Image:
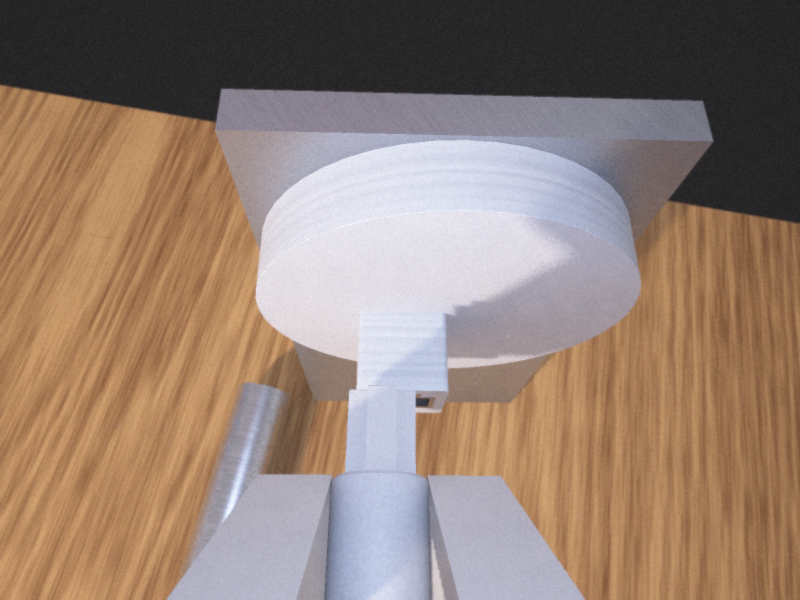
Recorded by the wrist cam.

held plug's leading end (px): (382, 396)
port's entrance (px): (401, 402)
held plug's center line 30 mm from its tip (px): (378, 577)
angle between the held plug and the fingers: 61°
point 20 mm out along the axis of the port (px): (401, 496)
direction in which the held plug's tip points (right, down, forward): [0.01, -0.87, 0.50]
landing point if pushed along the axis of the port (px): (382, 367)
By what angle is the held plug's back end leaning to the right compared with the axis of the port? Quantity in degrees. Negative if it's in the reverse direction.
0
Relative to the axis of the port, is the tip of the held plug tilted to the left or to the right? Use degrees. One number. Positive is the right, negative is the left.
0
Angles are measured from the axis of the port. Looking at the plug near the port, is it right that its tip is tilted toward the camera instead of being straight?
No
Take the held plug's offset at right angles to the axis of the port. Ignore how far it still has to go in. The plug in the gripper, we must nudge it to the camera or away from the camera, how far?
Away from the camera, 24.5 mm.
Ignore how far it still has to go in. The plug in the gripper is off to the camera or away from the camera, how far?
To the camera, 24.5 mm.
